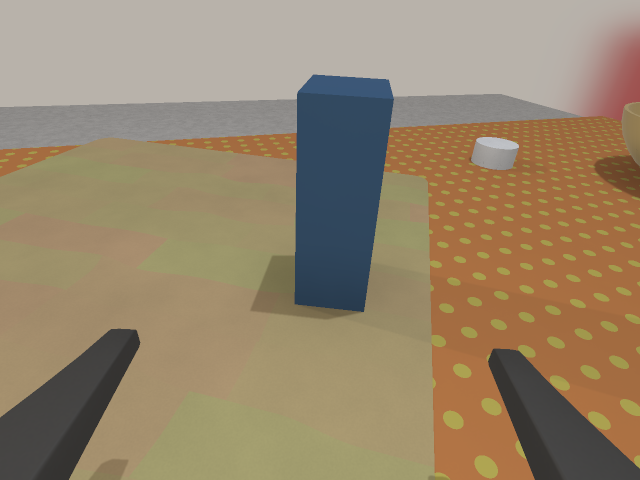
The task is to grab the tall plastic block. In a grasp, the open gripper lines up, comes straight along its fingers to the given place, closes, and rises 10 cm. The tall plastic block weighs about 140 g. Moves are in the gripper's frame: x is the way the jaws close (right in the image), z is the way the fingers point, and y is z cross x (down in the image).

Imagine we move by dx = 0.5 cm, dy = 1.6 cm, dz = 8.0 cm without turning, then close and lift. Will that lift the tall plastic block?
Yes.

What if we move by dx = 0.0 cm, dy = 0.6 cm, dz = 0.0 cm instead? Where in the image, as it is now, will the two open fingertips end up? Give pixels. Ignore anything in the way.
[143, 352] and [483, 370]

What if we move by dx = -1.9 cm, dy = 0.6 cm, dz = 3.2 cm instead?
[127, 279] and [397, 293]
